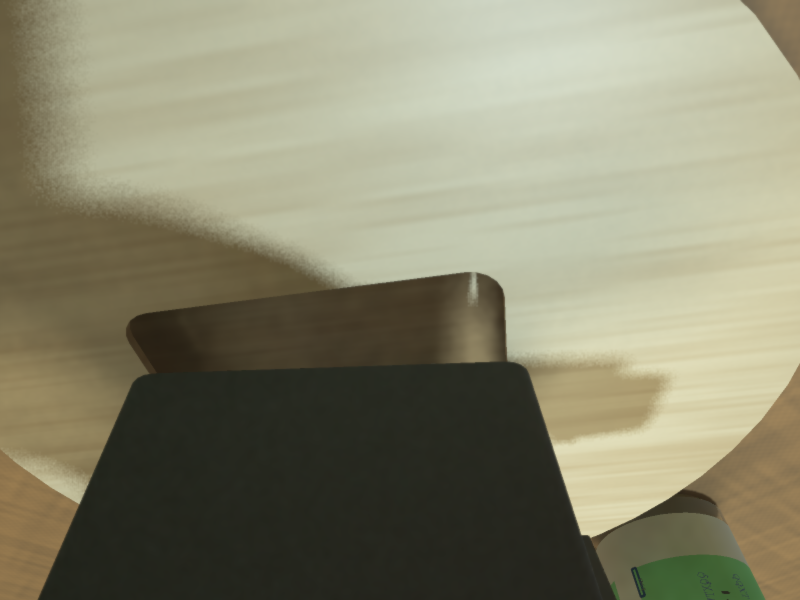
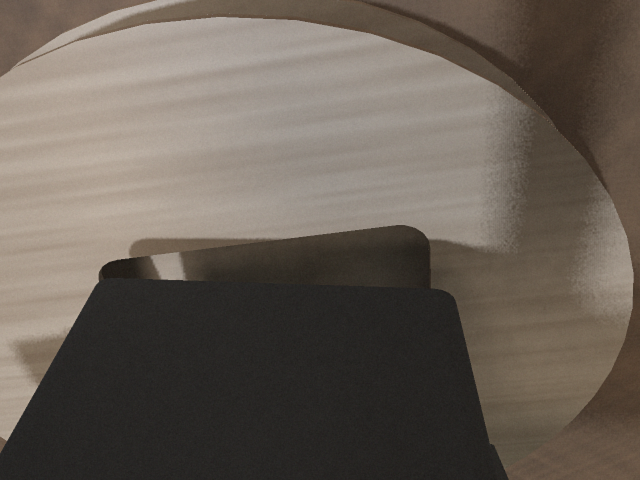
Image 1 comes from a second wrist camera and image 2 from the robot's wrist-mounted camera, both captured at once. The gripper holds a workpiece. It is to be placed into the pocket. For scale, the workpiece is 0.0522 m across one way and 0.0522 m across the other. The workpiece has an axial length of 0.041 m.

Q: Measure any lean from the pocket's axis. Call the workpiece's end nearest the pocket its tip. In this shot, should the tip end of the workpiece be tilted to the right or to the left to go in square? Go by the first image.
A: It should be tilted to the right.
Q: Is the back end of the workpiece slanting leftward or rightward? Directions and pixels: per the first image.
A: It slants rightward.
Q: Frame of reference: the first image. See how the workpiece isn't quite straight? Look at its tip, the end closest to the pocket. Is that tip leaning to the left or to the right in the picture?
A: Left
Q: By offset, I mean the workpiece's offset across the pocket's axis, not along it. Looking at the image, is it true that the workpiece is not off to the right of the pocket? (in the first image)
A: No
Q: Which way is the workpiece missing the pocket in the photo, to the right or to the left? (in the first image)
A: It's missing it to the right.
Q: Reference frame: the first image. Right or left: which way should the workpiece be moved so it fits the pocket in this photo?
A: left
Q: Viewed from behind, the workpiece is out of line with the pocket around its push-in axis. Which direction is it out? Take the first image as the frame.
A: Clockwise
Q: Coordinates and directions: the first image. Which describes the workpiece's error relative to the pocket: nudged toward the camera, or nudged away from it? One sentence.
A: It's nudged away from the camera.
